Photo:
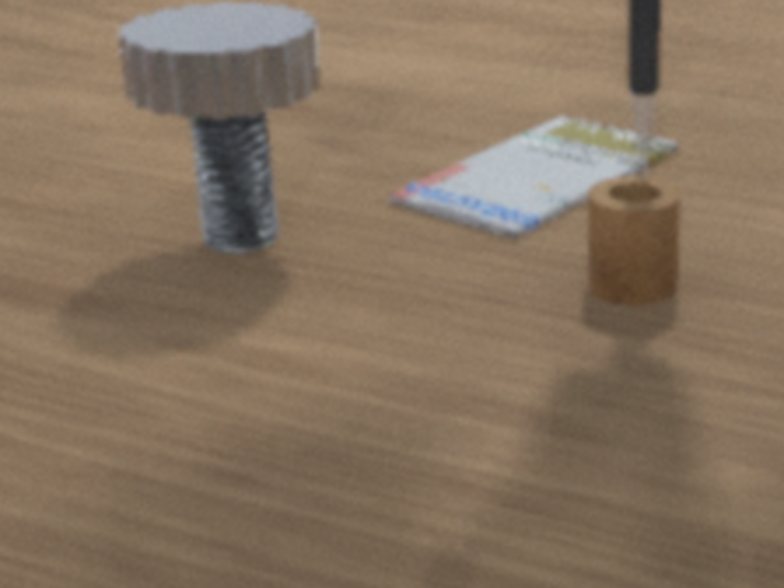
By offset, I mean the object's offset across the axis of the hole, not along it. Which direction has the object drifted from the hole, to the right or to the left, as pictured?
It has drifted to the right.
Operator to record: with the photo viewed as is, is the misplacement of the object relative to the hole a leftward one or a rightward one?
Rightward
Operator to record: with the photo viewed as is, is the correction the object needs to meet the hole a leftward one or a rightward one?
Leftward
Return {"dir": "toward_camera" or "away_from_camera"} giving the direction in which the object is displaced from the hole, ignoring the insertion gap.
{"dir": "away_from_camera"}
